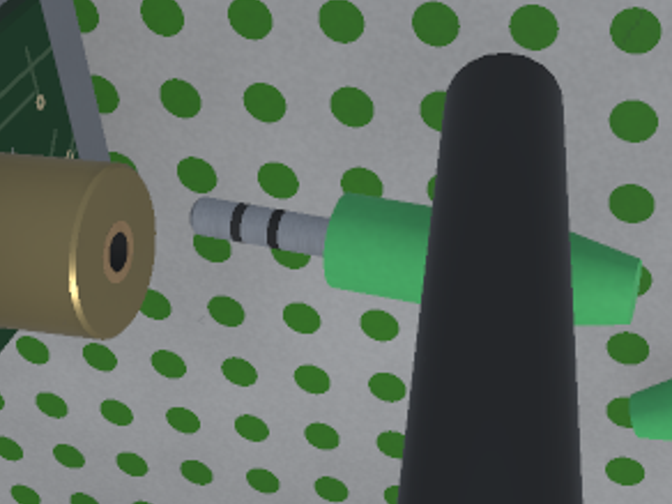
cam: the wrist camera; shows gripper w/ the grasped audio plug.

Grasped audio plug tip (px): (195, 214)
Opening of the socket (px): (118, 252)
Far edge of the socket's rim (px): (127, 252)
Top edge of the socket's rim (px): (120, 231)
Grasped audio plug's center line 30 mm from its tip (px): (519, 271)
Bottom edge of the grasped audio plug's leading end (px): (193, 228)
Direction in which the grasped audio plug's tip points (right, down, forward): [-0.95, -0.17, 0.25]
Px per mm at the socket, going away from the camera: 4.9
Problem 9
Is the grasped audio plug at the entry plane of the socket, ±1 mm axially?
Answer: No
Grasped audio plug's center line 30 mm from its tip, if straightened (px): (524, 246)
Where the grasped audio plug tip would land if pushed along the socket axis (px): (101, 205)
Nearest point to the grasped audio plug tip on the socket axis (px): (209, 261)
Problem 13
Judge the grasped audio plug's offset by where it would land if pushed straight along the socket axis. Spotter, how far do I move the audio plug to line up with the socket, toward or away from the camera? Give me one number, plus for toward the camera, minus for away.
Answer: -4.1 mm
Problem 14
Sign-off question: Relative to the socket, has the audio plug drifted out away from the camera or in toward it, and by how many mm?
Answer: In toward the camera, 4.1 mm
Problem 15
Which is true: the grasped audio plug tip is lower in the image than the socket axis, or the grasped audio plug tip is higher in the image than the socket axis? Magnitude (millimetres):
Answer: Higher, 4.2 mm
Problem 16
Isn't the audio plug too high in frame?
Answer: Yes
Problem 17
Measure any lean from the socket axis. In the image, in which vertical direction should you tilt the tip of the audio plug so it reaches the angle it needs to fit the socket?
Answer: Down
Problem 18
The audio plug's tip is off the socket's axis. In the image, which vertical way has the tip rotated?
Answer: Up
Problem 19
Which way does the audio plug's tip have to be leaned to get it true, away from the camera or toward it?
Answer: Toward
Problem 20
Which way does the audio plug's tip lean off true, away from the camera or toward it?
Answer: Away
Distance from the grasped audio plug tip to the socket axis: 5.9 mm
